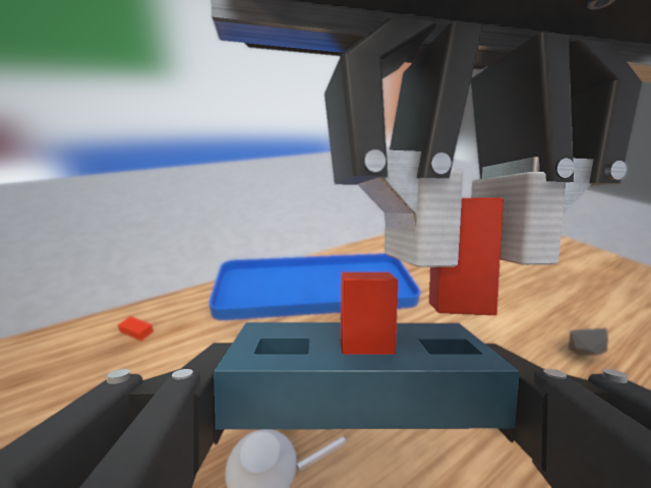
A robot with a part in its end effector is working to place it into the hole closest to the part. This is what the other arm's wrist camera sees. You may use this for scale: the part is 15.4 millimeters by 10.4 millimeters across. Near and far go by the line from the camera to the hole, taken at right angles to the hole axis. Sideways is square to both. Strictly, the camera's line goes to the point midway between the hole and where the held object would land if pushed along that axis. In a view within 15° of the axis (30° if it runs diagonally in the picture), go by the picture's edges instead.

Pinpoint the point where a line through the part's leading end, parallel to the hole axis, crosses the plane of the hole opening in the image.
[457, 354]
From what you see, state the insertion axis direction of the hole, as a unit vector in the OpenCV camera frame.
[-0.01, 0.99, 0.11]
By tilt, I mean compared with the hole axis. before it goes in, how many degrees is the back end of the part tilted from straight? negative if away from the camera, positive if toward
-2°
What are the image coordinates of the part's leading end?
[460, 309]
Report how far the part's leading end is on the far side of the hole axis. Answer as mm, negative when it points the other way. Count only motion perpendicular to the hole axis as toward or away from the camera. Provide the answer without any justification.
-4.9
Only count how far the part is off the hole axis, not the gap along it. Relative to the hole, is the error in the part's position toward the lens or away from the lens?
Toward the lens
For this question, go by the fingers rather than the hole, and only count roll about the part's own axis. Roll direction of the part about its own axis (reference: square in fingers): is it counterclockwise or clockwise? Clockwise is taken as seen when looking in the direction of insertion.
Clockwise
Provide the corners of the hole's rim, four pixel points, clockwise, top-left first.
[417, 338], [466, 338], [483, 354], [429, 354]
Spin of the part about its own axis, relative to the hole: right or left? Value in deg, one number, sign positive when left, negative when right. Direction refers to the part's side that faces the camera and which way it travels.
+7
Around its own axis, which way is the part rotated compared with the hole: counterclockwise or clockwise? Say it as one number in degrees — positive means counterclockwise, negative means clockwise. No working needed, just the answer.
-7
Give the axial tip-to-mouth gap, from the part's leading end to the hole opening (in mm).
13.3 mm
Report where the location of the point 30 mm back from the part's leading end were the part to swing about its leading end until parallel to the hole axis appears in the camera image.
[467, 201]
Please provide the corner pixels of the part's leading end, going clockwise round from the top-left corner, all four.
[428, 303], [481, 305], [497, 316], [437, 313]
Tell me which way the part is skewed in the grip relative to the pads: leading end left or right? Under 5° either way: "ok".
ok
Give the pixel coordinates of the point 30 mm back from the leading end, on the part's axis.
[465, 202]
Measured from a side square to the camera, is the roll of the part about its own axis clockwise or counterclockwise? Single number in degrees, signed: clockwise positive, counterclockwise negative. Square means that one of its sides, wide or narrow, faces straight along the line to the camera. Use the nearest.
-19
